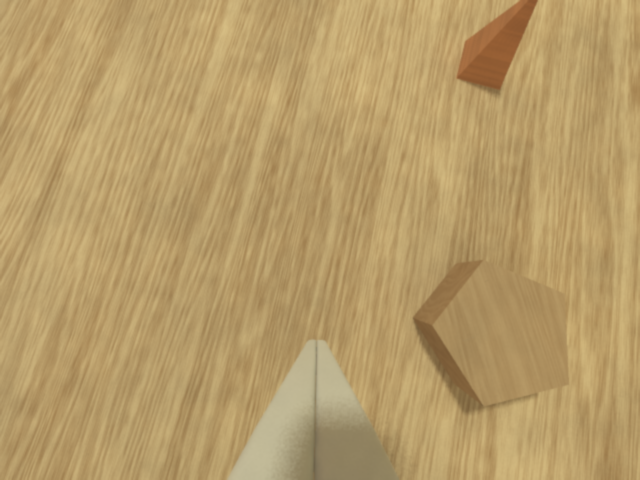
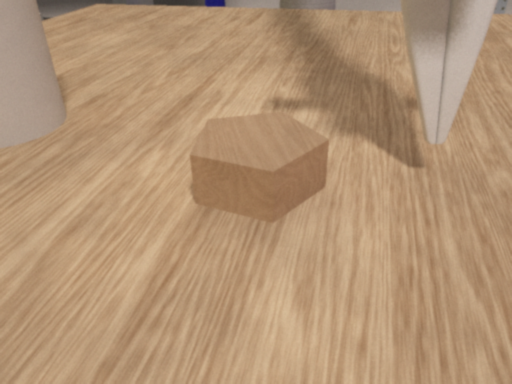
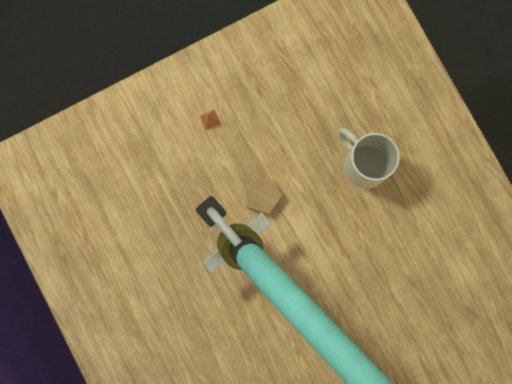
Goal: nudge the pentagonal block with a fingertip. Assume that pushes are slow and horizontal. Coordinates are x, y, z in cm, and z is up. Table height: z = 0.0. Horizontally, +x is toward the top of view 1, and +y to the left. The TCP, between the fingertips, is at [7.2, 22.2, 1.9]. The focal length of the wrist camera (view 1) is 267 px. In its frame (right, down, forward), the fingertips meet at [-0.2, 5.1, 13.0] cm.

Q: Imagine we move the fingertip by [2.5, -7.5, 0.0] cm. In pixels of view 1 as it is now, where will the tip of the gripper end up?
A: [465, 291]

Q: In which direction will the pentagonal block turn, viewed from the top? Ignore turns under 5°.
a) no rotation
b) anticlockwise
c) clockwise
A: c

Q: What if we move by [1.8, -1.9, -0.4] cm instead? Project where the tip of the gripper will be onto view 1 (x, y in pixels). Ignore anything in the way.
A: [353, 305]
